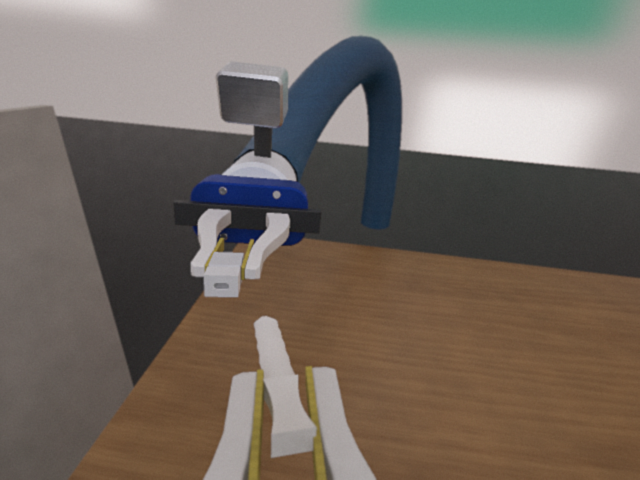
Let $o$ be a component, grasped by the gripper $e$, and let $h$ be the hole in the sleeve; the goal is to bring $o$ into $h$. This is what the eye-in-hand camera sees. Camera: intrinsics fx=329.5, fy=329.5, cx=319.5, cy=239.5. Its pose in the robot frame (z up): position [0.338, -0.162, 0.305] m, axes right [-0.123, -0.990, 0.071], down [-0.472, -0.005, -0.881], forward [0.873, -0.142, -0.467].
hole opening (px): [221, 286]
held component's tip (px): [264, 317]
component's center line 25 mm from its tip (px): [270, 345]
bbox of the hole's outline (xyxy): [213, 283, 228, 289]
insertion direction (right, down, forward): [-0.12, -0.37, 0.92]
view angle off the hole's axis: 31°
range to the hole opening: 13.8 cm
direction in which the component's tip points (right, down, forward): [-0.25, -0.16, 0.95]
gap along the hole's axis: 3 mm
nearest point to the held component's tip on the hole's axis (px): [220, 290]
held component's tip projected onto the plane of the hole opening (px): [264, 313]
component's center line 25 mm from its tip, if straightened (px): [261, 360]

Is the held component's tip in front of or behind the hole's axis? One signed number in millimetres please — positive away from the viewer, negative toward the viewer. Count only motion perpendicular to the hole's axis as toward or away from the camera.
10

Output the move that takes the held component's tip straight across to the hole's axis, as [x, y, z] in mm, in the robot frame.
[1.7, 16.9, 12.8]

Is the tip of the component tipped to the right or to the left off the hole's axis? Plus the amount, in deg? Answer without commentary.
5° left

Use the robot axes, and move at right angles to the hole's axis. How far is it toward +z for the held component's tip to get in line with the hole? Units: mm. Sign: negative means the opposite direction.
13

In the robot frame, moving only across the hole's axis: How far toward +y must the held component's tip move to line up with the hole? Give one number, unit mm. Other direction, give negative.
17

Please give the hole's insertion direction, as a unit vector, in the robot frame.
[0.99, -0.01, -0.11]

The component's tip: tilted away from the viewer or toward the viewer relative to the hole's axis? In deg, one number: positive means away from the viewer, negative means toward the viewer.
14
